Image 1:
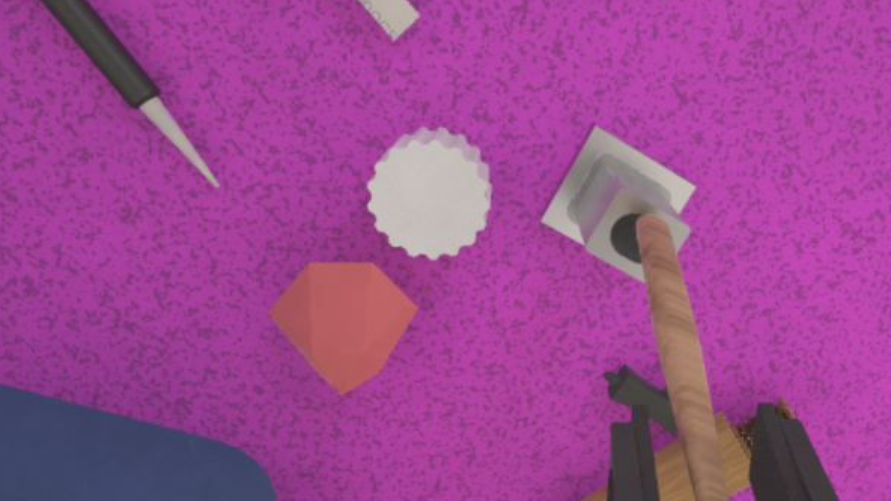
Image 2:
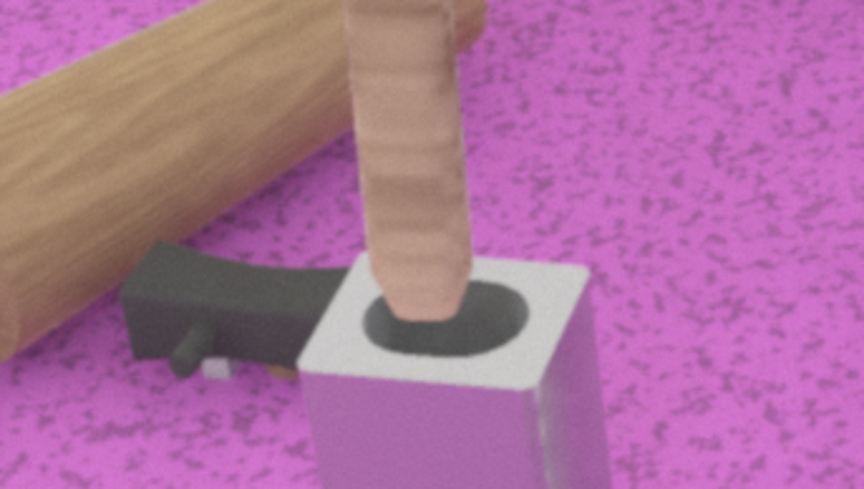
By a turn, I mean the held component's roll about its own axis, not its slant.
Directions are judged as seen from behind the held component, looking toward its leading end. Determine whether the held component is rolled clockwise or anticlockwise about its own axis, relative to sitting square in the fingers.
Clockwise

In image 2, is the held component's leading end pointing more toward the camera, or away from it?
Away

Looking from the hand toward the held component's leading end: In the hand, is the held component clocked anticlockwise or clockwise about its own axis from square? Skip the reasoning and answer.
Clockwise
